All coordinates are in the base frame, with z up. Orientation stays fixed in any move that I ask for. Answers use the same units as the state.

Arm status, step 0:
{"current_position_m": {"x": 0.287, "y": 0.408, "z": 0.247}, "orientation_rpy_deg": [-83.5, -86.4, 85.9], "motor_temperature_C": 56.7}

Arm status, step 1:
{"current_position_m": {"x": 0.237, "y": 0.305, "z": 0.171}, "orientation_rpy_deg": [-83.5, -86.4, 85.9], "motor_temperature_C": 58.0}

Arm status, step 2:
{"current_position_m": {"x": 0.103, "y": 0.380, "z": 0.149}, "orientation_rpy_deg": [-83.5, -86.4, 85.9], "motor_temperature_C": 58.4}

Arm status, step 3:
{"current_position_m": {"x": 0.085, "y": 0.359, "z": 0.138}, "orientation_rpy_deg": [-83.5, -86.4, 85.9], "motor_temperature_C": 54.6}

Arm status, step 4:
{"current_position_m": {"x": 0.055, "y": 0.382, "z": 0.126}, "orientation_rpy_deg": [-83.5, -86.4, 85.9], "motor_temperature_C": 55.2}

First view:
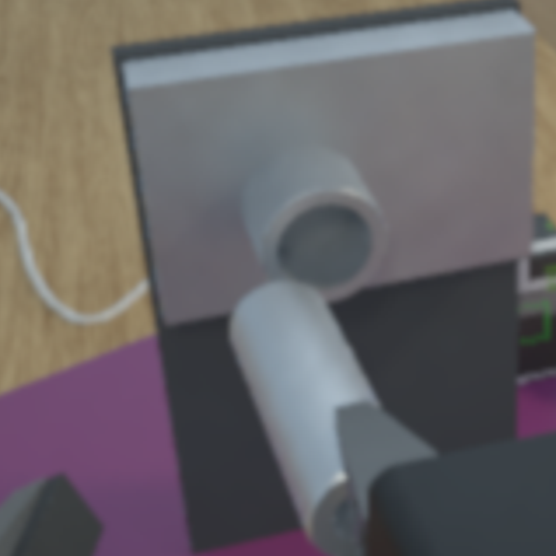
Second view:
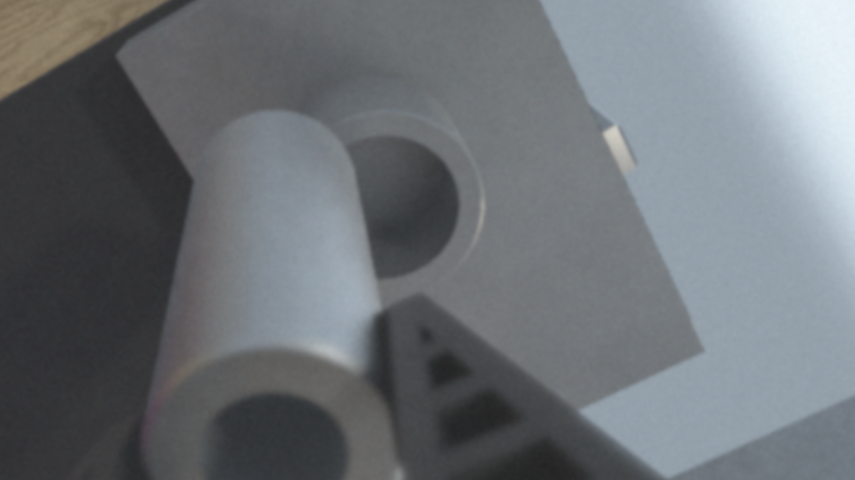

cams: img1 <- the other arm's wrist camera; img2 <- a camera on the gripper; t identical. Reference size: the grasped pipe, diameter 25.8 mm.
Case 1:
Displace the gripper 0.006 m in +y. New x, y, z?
{"x": 0.055, "y": 0.388, "z": 0.126}

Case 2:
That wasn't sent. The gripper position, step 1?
{"x": 0.237, "y": 0.305, "z": 0.171}

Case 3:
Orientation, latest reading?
[-83.5, -86.4, 85.9]
